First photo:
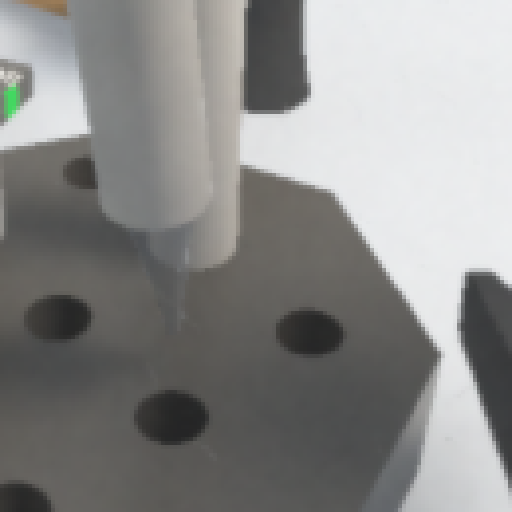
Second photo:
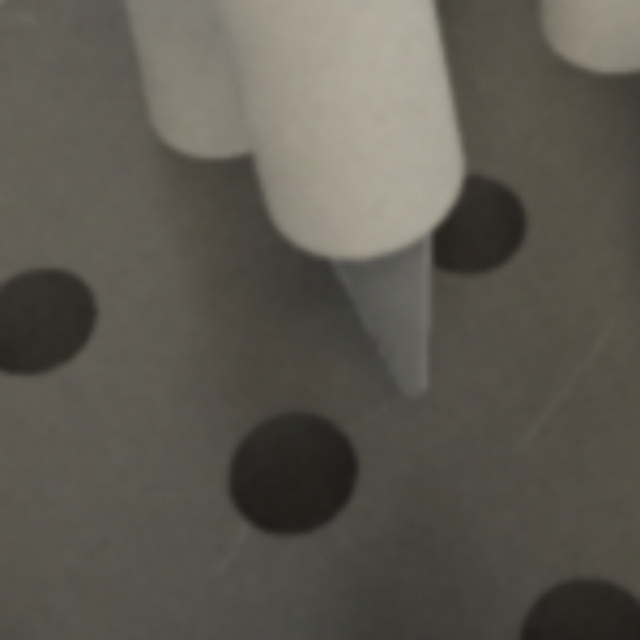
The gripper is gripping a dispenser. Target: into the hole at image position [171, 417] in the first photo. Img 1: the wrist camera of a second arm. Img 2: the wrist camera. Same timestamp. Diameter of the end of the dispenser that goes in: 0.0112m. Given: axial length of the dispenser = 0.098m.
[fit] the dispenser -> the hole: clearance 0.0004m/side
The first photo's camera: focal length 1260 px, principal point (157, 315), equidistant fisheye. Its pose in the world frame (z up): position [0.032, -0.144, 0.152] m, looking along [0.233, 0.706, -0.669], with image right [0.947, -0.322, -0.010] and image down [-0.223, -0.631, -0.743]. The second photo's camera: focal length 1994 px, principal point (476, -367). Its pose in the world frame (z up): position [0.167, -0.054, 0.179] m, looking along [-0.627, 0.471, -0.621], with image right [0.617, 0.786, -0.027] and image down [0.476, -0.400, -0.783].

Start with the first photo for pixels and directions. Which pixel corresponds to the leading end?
(174, 329)
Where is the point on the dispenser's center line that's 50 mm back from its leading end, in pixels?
(140, 78)
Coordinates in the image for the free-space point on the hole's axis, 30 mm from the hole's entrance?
(170, 274)
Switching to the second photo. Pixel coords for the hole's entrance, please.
(292, 472)
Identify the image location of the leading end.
(413, 387)
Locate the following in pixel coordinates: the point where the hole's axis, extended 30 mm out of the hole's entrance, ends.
(262, 283)
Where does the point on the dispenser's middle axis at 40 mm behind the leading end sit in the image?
(343, 85)
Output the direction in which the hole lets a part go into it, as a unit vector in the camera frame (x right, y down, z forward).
[0.03, 0.78, 0.62]
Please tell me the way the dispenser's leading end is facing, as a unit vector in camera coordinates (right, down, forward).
[0.12, 0.81, 0.57]
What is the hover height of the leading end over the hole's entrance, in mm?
8 mm
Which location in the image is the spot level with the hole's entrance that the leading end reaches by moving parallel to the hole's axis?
(417, 436)
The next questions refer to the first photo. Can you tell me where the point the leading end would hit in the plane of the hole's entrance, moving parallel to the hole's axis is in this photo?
(174, 365)
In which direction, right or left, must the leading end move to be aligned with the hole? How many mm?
Left, 1 mm
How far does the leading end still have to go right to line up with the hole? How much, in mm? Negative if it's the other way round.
-1
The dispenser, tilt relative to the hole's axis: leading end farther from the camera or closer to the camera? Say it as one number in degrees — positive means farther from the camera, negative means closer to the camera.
4
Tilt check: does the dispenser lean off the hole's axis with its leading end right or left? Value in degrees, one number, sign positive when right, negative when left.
5
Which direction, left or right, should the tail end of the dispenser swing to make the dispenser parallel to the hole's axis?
Right
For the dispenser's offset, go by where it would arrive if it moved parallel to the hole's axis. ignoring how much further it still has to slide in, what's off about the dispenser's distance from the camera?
it's too far
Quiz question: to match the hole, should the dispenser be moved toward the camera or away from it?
Toward it
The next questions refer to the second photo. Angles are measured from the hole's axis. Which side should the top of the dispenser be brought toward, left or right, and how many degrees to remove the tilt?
Right, 5°
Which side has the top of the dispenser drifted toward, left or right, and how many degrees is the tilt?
Left, 5°
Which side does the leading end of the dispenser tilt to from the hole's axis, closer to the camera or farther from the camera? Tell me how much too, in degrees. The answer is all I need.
Closer, 4 degrees
